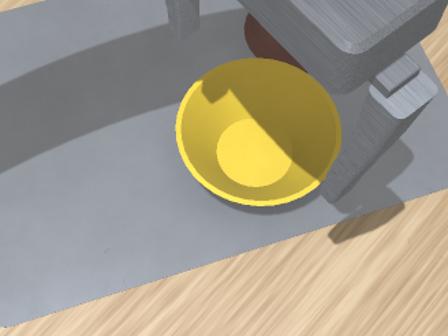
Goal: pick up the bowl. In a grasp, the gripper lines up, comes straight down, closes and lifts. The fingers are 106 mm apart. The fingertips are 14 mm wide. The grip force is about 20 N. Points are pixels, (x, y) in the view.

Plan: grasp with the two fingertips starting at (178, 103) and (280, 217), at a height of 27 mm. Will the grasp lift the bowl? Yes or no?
Yes
